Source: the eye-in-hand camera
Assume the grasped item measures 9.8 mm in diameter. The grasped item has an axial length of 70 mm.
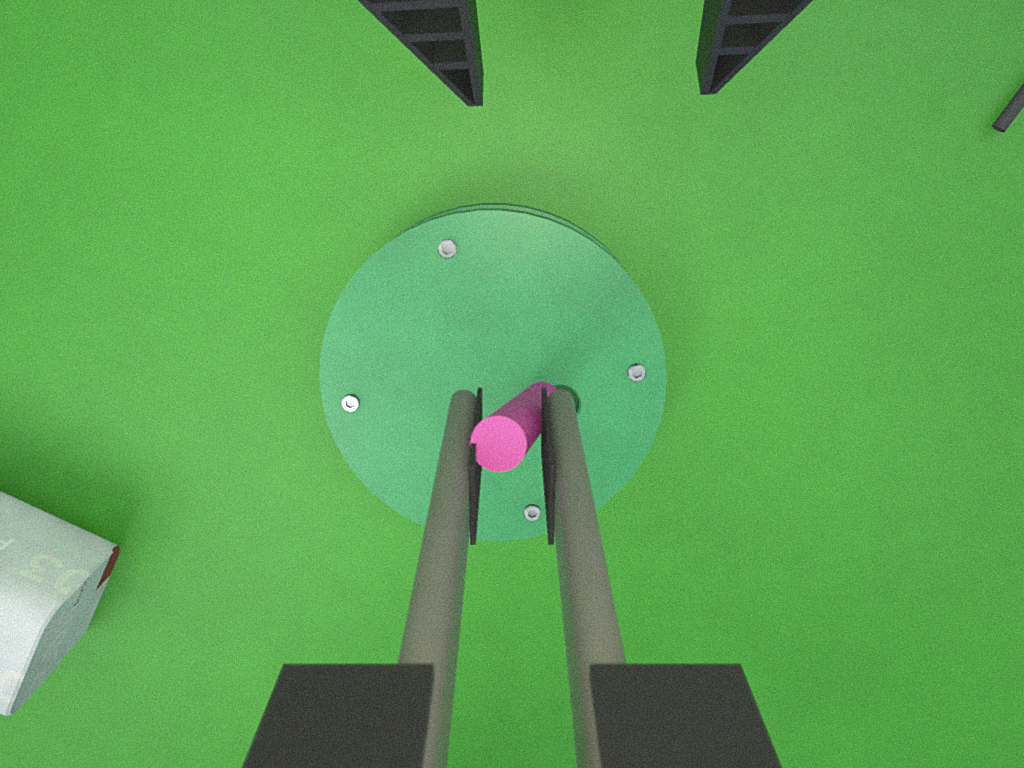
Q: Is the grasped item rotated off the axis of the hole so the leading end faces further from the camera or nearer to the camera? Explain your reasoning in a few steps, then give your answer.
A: Leading end at (541, 400)
50 mm back along its center line: (514, 427)
If it were straight, that would be at (544, 483)
The difference has a component of 54.1 px nearer to the camera
At about 4.66 px/mm, that's 54.1 / 4.66 = 11.6 mm
Its tail end leans asin(11.6 / 50) = 13° that way, so its leading end points further from the camera
Final answer: Further
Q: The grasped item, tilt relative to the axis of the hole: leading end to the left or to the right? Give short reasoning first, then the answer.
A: Leading end at (541, 400)
50 mm back along its center line: (514, 427)
If it were straight, that would be at (544, 483)
The difference has a component of 25.8 px to the left
At about 5.05 px/mm, that's 25.8 / 5.05 = 5.1 mm
Its tail end leans asin(5.1 / 50) = 6° that way, so its leading end points to the right
Final answer: Right
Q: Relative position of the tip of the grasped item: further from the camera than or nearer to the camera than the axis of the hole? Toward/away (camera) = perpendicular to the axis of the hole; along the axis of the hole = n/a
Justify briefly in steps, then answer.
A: Leading end at (541, 400), hole at (560, 405)
Gap along the axis ≈ 1.4 mm
Pushed straight in, it lands at (541, 398)
Its miss has a component of 7.9 px nearer to the camera
Scale that way ≈ 3.59 px/mm
Offset = 7.9 / 3.59 = 2.2 mm
Final answer: Nearer
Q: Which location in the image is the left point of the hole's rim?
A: (540, 406)
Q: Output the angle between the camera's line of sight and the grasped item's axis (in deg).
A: 9
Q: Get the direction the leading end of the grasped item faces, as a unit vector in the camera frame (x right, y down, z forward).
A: [0.14, -0.09, 0.99]
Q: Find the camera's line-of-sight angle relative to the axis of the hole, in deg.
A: 20
